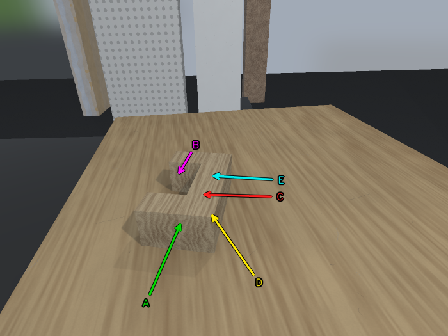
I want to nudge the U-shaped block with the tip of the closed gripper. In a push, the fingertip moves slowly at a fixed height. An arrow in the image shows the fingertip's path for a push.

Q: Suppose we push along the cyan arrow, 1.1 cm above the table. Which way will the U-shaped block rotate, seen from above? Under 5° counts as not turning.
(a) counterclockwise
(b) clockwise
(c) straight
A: a
